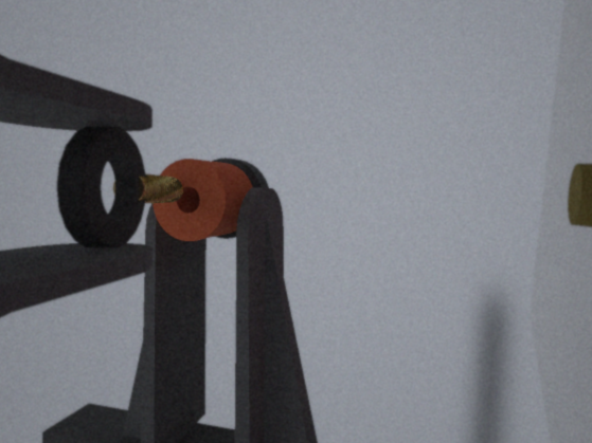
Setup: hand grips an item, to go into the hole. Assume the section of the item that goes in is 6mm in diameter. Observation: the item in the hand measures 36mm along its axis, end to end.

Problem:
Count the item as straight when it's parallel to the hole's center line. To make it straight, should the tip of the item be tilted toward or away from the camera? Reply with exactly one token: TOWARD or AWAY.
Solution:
TOWARD
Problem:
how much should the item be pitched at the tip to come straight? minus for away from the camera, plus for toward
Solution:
+16°
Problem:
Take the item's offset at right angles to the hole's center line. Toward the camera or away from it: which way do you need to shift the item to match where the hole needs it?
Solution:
Toward
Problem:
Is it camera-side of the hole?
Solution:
No.
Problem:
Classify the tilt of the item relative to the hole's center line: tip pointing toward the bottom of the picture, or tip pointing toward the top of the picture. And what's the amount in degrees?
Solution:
0 degrees
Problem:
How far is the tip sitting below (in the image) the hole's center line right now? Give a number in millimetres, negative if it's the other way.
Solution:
-2
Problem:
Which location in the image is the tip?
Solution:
(171, 189)
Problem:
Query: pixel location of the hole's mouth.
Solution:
(188, 199)
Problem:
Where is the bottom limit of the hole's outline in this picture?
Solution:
(188, 213)
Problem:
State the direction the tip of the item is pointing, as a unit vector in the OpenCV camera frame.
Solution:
[-0.02, 0.00, 1.00]
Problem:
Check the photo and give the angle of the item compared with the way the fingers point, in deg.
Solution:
18 degrees
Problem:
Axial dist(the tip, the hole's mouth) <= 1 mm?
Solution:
Yes
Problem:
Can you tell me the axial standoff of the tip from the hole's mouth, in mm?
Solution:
1 mm
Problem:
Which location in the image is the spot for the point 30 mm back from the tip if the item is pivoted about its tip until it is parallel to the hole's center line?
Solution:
(47, 189)
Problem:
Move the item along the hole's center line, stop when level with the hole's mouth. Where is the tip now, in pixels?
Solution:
(173, 189)
